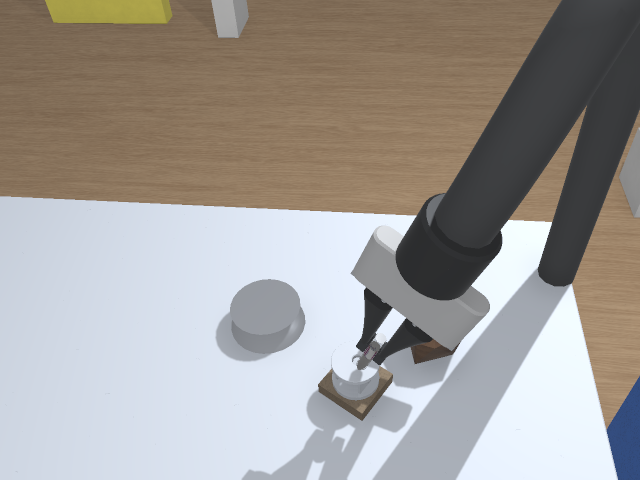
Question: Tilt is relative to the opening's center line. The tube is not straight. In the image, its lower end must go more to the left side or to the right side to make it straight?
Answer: right
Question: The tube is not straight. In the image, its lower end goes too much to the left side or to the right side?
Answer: left
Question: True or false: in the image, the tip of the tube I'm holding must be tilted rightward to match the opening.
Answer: True
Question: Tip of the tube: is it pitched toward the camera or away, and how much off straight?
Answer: Away, 7°
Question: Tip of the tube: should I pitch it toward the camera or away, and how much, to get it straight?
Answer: Toward, 7°
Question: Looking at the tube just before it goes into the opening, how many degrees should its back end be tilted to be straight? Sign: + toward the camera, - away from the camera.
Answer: -7°
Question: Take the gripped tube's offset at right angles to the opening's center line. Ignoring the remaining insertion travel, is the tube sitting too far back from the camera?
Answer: No.
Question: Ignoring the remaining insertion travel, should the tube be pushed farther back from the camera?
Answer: Yes.
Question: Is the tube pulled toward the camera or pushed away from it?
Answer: pulled
